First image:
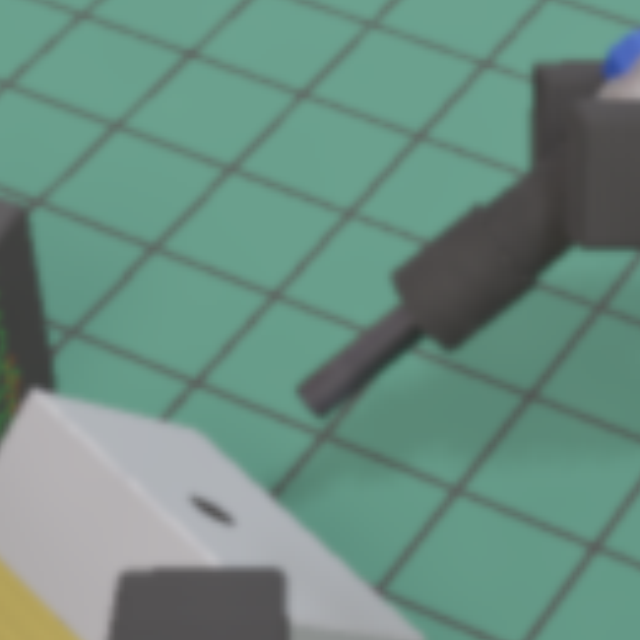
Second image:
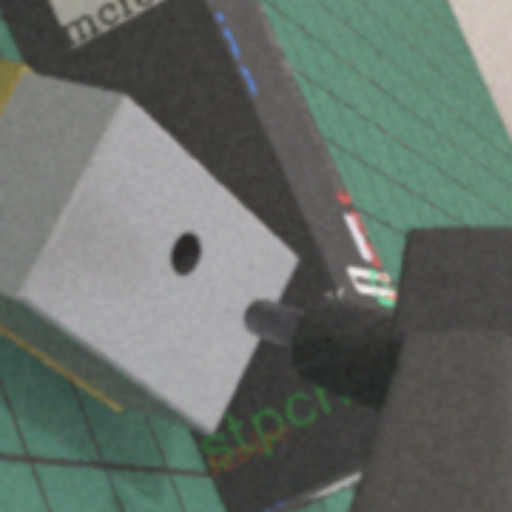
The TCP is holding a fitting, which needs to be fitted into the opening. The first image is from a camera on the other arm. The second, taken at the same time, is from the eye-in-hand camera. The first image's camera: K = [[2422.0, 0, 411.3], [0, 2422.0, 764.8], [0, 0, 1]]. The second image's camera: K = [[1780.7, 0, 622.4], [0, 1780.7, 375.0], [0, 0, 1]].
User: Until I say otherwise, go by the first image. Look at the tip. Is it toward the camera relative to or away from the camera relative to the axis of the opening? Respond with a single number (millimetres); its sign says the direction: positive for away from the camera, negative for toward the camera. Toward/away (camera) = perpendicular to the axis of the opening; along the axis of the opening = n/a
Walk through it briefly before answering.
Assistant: The first image: tip at (309, 402), opening at (211, 510)
The second image: tip at (259, 316), opening at (186, 254)
Let g be the gap along the axis, d the offset away from the first image's camera, and s the offset to the right in the first image
s ≈ 3.0 mm
In the first image it looks 15.2 mm out along the axis: 0.96 g + 0.27 d = 15.2
In the second image it looks 5.0 mm across the axis (down is positive): 0.94 d + 0.34 s = 5.0
Solving: g = 14.6 mm, d = 4.2 mm
=> 4.2

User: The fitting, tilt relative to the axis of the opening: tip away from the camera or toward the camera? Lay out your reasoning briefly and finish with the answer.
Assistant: If it were straight, the fitting would be seen about 77° from end-on
It's seen about 73° from end-on
Its rear end leans 77 - 73 = 4° toward the camera, so its tip points away from the camera
=> Away

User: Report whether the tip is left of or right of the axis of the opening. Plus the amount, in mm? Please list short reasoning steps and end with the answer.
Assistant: Tip at (309, 402), opening at (211, 510)
Gap along the axis ≈ 14.6 mm
Pushed straight in, it lands at (241, 515)
Its miss has a component of 28.1 px right
Scale that way ≈ 9.32 px/mm
Offset = 28.1 / 9.32 = 3.0 mm
=> 3.0 mm right

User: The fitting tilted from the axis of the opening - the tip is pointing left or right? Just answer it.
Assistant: Left

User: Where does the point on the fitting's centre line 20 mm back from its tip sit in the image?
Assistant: (453, 287)

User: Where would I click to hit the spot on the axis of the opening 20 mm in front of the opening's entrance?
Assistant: (306, 352)

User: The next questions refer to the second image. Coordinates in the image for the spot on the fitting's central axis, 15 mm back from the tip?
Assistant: (326, 341)

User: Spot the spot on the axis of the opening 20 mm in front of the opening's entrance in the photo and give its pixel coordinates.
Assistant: (312, 288)

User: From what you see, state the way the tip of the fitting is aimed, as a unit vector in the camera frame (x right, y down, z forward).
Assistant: [-0.67, -0.21, 0.71]

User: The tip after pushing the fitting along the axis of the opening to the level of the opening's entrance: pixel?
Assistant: (168, 290)

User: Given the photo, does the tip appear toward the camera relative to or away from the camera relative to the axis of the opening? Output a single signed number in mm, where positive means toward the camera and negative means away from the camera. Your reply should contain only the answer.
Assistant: 1.3
